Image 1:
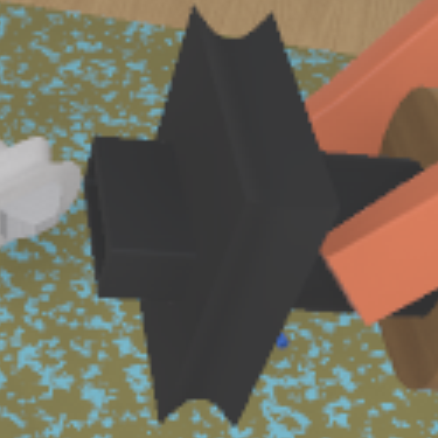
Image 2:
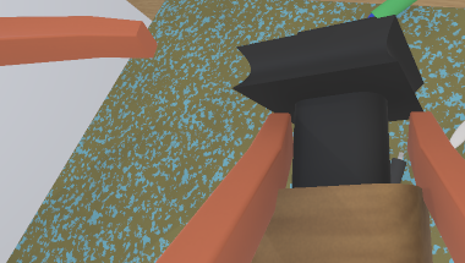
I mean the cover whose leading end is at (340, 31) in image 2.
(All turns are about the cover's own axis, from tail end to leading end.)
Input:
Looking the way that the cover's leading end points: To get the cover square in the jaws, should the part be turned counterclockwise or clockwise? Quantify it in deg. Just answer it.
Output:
Clockwise, 19°
